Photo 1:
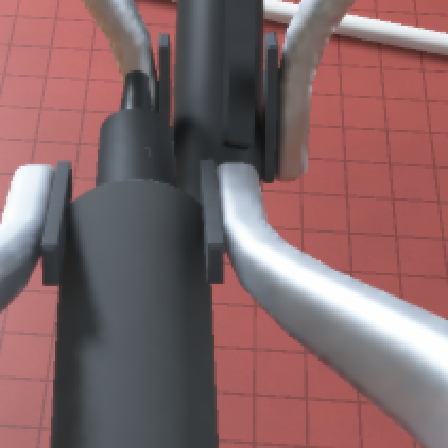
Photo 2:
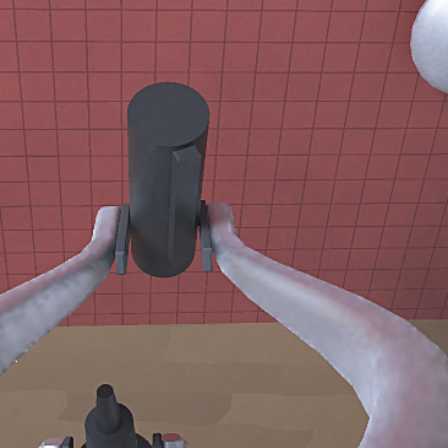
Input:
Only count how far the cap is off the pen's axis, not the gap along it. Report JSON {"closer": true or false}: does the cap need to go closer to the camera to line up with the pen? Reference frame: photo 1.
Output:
{"closer": true}

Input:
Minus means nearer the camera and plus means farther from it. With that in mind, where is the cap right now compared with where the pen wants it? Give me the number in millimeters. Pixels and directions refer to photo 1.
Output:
+37 mm

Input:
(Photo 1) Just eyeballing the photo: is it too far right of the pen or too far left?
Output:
It's too far right.

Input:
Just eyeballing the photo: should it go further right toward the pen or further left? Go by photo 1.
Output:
It should go further left.

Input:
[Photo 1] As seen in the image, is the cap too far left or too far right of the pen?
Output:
Too far right

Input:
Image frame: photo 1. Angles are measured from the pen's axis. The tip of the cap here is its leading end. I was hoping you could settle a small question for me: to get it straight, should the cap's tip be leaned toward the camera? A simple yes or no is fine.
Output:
Yes

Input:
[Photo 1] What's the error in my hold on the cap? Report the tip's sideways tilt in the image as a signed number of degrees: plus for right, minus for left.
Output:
-4°

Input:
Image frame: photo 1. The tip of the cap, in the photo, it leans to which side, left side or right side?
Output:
left

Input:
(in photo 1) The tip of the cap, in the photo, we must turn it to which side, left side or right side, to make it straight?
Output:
right
